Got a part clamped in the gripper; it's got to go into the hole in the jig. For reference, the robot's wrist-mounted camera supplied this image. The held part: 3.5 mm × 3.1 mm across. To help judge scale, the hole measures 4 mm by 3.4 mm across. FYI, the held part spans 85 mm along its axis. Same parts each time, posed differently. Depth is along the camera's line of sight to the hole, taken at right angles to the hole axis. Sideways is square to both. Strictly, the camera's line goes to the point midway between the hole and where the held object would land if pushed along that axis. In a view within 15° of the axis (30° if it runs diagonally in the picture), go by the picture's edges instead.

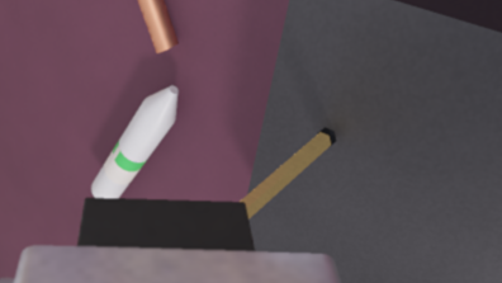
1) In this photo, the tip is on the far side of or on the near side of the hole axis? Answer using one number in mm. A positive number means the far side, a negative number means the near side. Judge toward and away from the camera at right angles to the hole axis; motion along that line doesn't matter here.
0.0
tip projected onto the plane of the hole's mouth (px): (326,137)

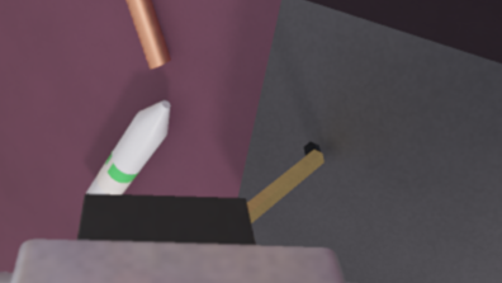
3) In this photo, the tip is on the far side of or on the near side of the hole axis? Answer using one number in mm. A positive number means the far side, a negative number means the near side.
-1.3
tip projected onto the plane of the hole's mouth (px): (322,153)

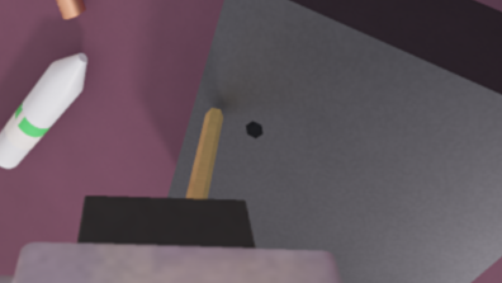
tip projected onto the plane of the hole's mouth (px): (218,110)

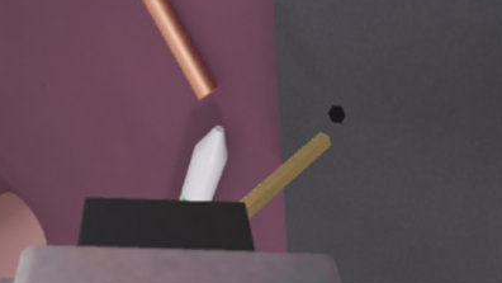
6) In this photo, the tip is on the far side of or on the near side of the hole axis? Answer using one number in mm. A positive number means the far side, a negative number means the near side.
-1.5
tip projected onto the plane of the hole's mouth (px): (349,121)

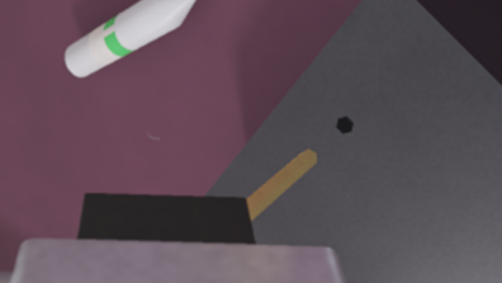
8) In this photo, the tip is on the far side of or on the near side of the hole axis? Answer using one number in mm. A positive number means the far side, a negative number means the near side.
0.1
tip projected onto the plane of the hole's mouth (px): (344,125)

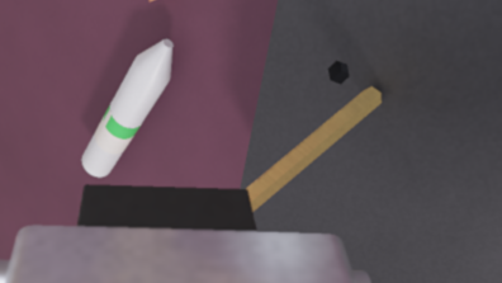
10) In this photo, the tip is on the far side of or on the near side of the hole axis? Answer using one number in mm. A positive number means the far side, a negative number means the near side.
-2.6
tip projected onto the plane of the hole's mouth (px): (375,94)

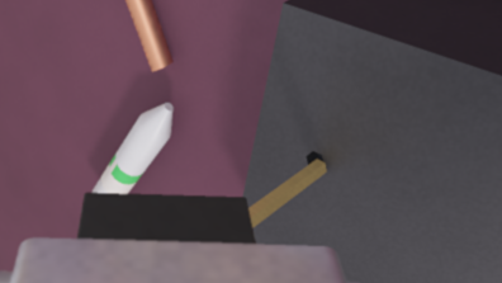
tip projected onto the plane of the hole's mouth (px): (320,166)

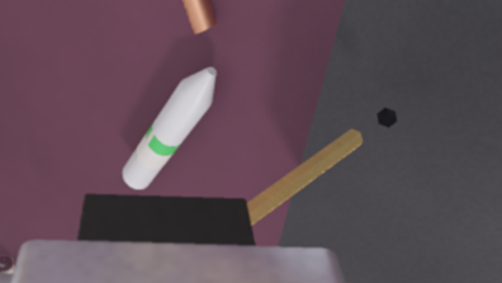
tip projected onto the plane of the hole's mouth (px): (378,113)
